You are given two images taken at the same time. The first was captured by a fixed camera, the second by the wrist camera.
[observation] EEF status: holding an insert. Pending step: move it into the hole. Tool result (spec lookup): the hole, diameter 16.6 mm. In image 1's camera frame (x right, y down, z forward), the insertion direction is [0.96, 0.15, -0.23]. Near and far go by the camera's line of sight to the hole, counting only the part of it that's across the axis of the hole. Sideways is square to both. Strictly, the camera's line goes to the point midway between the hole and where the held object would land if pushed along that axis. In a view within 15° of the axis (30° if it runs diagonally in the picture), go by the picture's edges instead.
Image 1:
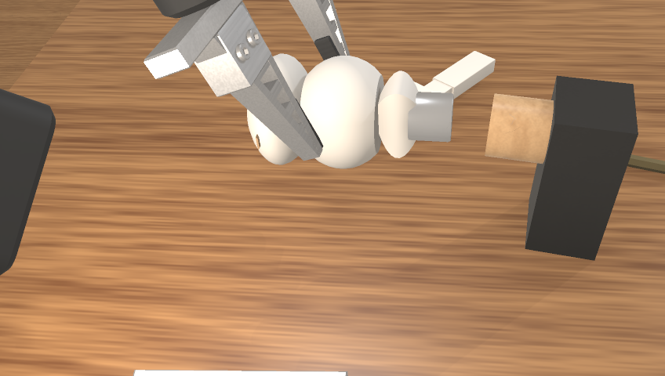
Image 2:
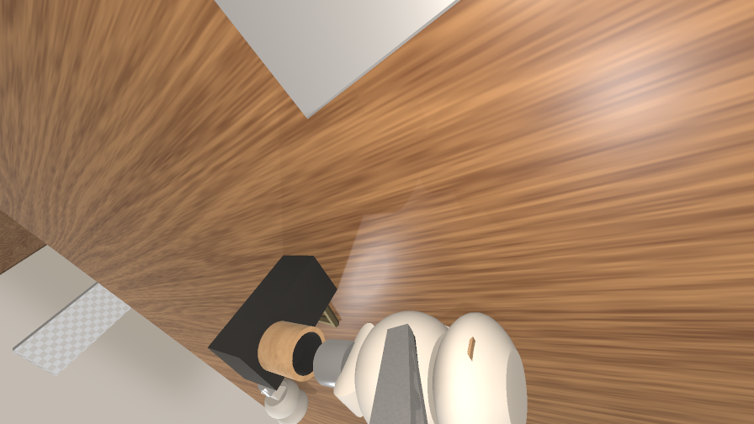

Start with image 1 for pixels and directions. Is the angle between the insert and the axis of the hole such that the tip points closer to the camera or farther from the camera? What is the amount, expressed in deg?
3 degrees farther

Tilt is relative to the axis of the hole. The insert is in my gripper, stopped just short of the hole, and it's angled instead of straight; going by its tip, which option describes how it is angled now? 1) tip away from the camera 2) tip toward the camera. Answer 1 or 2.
1

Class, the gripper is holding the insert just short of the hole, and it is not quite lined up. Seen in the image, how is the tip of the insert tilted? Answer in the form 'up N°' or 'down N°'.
up 5°

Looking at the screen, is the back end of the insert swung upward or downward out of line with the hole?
downward

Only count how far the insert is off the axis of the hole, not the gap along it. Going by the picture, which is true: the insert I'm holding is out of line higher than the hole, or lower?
higher

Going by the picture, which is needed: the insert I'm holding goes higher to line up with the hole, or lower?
lower

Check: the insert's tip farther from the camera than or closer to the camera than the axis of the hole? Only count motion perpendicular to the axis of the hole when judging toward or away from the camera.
closer
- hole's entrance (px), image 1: (489, 124)
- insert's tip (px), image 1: (452, 117)
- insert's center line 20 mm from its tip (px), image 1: (391, 114)
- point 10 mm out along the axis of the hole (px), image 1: (459, 120)
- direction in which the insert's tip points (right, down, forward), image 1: [0.98, 0.07, -0.19]
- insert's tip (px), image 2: (328, 361)
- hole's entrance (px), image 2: (308, 353)
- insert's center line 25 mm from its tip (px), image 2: (381, 370)
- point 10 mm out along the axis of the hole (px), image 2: (326, 357)
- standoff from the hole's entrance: 12.3 mm
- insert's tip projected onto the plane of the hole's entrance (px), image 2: (305, 355)
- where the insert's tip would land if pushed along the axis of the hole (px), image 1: (489, 122)

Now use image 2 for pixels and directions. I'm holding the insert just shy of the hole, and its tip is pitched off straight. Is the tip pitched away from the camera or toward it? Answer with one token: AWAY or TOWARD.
AWAY

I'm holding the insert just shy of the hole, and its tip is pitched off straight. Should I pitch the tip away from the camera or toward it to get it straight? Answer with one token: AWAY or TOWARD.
TOWARD
